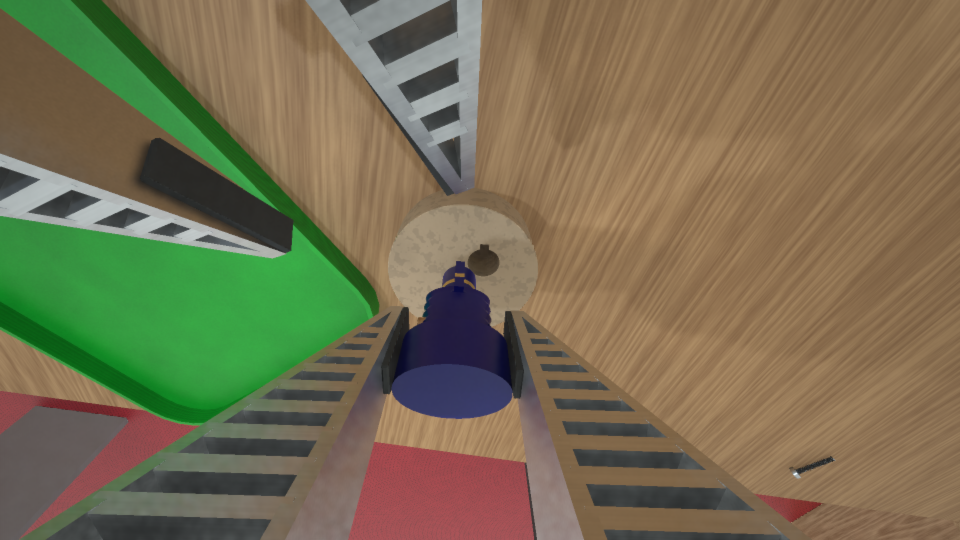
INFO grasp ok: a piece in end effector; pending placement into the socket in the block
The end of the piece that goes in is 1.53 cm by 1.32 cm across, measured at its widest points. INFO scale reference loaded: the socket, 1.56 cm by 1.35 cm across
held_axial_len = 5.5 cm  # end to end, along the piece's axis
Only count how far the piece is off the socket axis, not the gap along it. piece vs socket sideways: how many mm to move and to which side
9.9 mm, right
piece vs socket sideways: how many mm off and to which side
9.9 mm, left
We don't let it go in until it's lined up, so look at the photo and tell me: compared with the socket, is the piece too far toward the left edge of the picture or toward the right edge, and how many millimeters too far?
Toward the left edge, 9.9 mm
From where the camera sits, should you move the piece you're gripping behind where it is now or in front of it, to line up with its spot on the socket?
In front
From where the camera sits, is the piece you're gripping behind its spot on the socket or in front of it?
Behind
